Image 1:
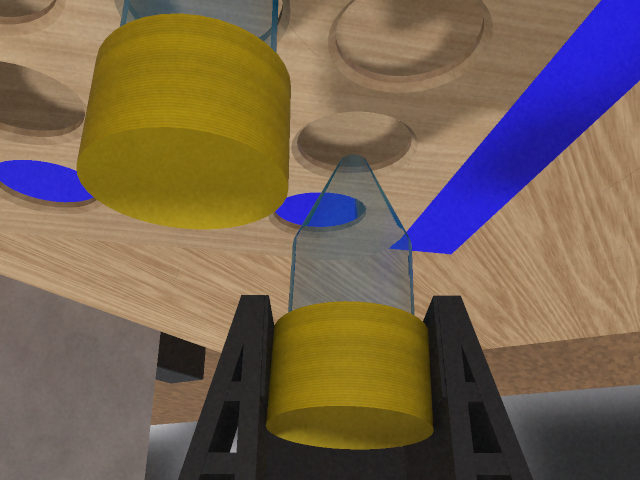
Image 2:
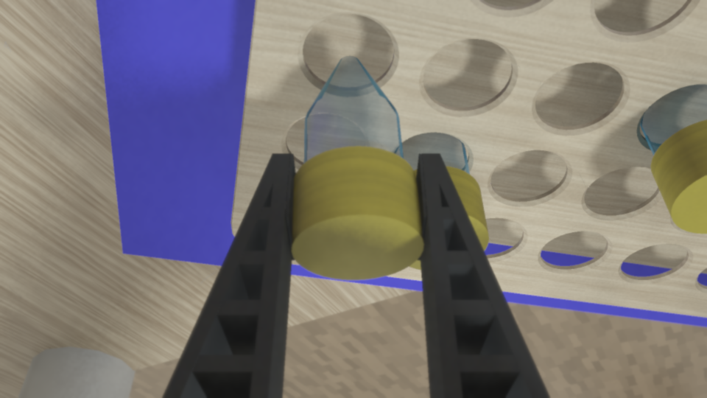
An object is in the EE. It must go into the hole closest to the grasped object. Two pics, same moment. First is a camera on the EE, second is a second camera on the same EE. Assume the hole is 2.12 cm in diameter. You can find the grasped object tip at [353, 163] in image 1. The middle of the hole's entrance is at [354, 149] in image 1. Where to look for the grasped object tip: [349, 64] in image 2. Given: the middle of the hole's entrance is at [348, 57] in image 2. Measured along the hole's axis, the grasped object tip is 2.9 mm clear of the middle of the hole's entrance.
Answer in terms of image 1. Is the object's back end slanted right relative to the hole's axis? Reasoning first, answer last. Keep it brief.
Tip at [353, 163]
30 mm back along its center line: [350, 312]
If it were straight, that would be at [357, 320]
The difference has a component of 5.8 px left
At about 6.2 px/mm, that's 5.8 / 6.2 = 0.9 mm
Its back end leans asin(0.9 / 30) = 2° that way, so its tip points right
=> No
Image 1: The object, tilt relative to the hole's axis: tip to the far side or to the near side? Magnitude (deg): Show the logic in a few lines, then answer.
If it were straight, the object would be seen about 59° from end-on
It's seen about 52° from end-on
Its back end leans 59 - 52 = 7° to the near side, so its tip points to the far side
=> 7° to the far side
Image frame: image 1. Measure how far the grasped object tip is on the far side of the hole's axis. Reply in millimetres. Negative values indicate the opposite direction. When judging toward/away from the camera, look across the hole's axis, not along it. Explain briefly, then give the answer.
Image 1: tip at [353, 163], hole at [354, 149]
Image 2: tip at [349, 64], hole at [348, 57]
Let g be the gap along the axis, d the offset away from image 1's camera, and s the offset to the right in image 1
s ≈ -0.2 mm
In image 1 it looks 2.5 mm out along the axis: 0.85 g + 0.53 d = 2.5
In image 2 it looks 1.5 mm out along the axis: 0.58 g - 0.81 d + 0.07 s = 1.5
Solving: g = 2.8 mm, d = 0.2 mm
=> 0.2
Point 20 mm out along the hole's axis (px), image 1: [356, 248]
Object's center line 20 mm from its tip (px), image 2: [352, 131]
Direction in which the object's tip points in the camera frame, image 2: [-0.04, -0.83, 0.56]
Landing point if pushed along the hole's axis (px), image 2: [349, 56]
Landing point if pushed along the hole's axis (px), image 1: [353, 149]
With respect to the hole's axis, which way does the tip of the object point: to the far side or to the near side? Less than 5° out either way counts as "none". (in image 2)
Near side
